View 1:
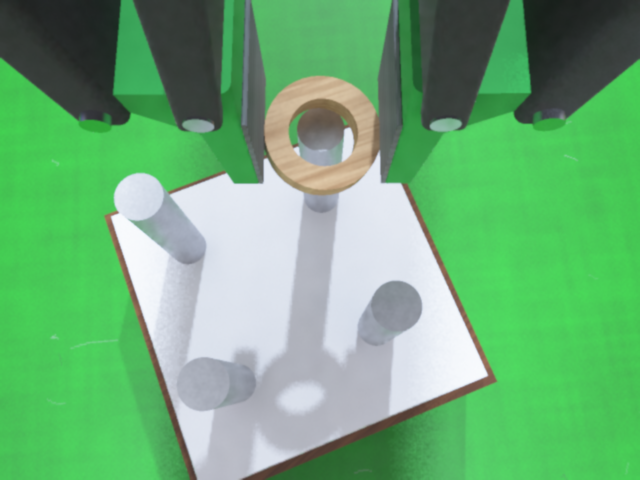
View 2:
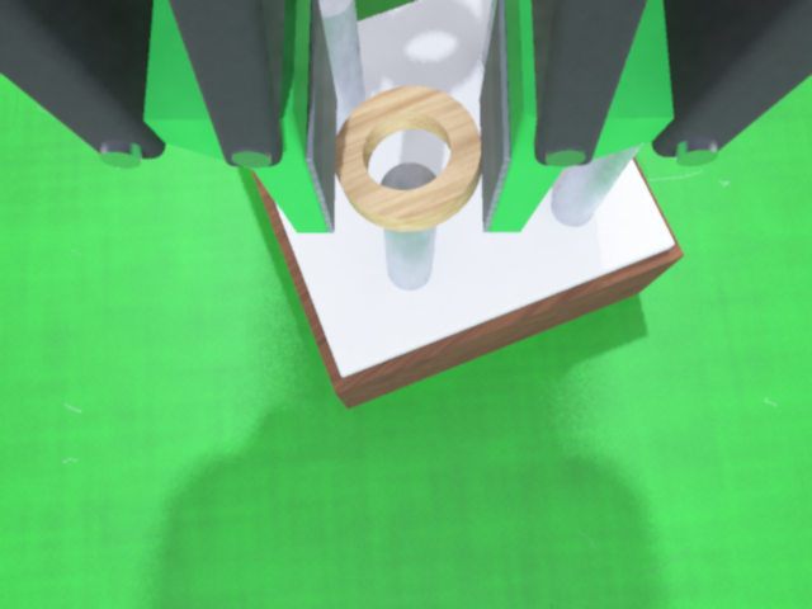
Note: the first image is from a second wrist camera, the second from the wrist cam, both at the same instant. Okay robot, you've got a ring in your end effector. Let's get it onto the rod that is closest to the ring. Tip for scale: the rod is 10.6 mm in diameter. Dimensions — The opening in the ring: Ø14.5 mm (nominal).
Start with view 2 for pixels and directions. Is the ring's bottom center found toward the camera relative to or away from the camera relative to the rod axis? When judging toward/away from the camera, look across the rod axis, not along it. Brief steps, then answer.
View 2: bottom at (410, 166), rod at (409, 190)
View 1: bottom at (320, 140), rod at (320, 128)
Let g be the gap along the axis, d the offset away from view 2's camera, and s the offset to the right in view 2
s ≈ 0.1 mm
In view 2 it looks 4.1 mm out along the axis: 0.37 g + 0.93 d = 4.1
In view 1 it looks -2.5 mm out along the axis: 0.41 g - 0.91 d + 0.01 s = -2.5
Solving: g = 2.0 mm, d = 3.6 mm
Answer: Away

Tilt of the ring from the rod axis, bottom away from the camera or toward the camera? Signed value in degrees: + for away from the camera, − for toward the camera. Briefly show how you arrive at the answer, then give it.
If it were straight, the ring would be seen about 24° from end-on
It's seen about 29° from end-on
Its tail end leans 29 - 24 = 5° away from the camera, so its bottom points toward the camera
Answer: -5
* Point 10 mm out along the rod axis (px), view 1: (320, 108)
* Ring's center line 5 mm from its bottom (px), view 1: (323, 132)
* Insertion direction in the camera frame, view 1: [0.00, 0.23, 0.97]
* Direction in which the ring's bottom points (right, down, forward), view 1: [-0.13, 0.15, 0.98]
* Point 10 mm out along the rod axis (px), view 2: (409, 167)
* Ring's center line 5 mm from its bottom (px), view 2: (406, 152)
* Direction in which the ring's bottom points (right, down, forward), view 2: [0.13, 0.31, 0.94]
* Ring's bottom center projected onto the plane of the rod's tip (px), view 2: (410, 171)
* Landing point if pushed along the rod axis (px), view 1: (320, 144)

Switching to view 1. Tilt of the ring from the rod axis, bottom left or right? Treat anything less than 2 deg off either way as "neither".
Left
